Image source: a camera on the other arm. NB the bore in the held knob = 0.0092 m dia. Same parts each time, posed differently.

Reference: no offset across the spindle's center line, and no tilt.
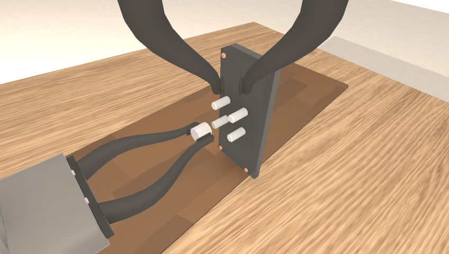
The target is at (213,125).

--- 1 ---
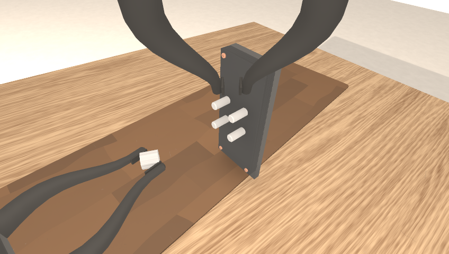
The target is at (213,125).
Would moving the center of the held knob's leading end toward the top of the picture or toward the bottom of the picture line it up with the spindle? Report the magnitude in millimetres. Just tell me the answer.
up, 2.7 mm
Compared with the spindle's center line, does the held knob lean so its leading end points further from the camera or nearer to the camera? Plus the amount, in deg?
nearer, 18°
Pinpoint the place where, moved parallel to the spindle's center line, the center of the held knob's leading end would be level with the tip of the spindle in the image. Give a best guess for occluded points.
(213,128)
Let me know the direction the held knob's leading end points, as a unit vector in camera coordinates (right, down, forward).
[0.96, -0.16, 0.21]
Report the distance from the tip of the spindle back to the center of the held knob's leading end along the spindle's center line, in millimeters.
69.5 mm

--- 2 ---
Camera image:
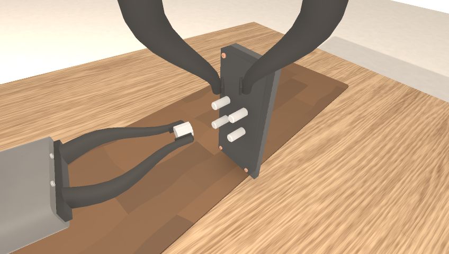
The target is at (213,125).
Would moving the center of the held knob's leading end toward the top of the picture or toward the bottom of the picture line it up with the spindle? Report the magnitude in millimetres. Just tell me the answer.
down, 8.7 mm
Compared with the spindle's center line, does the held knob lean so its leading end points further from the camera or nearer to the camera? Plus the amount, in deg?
nearer, 10°
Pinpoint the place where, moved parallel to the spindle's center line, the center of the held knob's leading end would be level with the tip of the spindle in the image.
(207,119)
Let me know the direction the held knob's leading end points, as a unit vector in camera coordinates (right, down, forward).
[0.87, -0.34, 0.35]
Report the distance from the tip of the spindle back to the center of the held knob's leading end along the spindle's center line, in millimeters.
23.9 mm

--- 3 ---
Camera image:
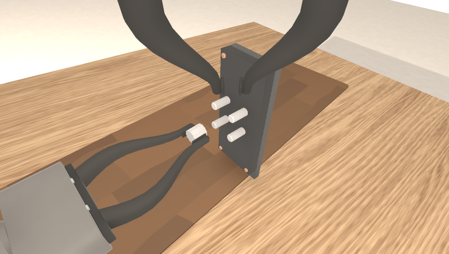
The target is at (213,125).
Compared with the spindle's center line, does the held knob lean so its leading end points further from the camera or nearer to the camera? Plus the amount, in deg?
0°
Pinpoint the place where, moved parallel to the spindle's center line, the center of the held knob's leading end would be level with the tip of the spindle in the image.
(210,125)
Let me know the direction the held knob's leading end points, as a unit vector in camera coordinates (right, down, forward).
[0.73, -0.46, 0.51]
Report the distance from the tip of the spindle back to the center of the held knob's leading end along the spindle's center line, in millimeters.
11.4 mm

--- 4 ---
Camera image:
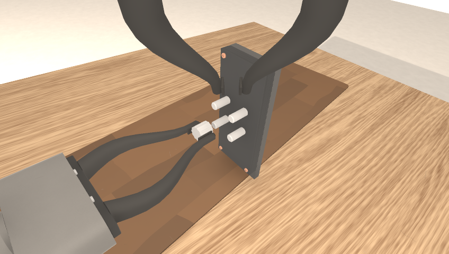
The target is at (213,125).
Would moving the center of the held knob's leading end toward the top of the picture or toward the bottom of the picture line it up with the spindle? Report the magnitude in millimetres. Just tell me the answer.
down, 1.0 mm
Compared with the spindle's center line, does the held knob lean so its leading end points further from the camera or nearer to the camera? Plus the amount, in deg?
further, 4°
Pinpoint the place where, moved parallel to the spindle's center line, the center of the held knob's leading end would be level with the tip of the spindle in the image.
(212,125)
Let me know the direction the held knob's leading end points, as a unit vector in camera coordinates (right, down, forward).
[0.72, -0.42, 0.56]
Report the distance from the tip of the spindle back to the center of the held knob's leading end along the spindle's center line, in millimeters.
6.6 mm

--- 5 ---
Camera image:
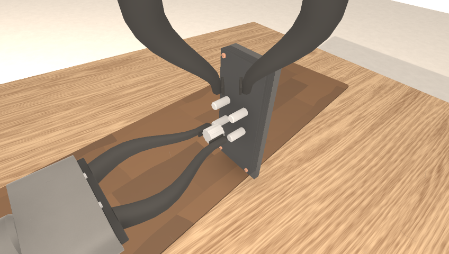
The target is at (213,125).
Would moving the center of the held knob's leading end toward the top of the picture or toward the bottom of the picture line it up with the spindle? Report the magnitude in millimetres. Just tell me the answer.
up, 7.8 mm
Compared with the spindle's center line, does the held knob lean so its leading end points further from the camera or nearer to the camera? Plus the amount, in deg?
nearer, 1°
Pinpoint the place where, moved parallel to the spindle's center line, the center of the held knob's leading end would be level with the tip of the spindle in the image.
(221,129)
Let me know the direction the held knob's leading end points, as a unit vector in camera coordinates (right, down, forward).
[0.78, -0.40, 0.49]
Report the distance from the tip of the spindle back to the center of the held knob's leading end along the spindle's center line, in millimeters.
2.0 mm

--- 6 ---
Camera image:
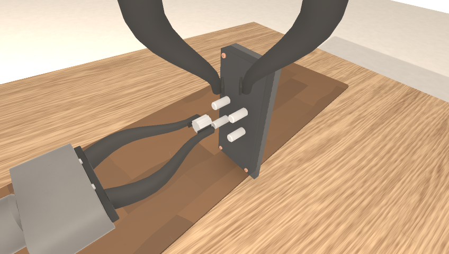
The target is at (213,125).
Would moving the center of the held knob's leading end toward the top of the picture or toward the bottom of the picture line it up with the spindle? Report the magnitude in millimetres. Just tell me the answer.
down, 7.4 mm
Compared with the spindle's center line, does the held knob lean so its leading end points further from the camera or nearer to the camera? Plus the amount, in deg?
0°
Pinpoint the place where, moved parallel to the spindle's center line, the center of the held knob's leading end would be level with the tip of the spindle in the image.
(208,121)
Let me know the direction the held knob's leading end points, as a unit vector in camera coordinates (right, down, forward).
[0.76, -0.42, 0.50]
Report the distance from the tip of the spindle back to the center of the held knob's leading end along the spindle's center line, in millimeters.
0.2 mm

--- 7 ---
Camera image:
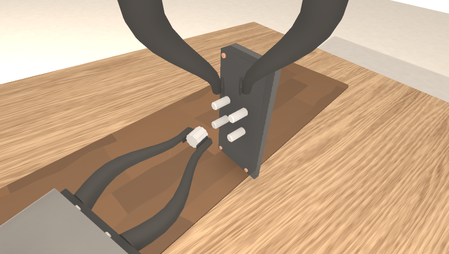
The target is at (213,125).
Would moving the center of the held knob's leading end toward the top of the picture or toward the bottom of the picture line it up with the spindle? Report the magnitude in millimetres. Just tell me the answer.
up, 1.0 mm
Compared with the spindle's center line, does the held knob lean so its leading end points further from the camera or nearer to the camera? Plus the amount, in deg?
further, 11°
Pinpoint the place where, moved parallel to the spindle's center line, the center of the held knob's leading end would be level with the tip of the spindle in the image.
(213,126)
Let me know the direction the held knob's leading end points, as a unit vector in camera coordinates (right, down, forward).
[0.55, -0.54, 0.64]
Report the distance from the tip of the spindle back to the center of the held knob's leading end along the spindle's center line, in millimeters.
16.2 mm
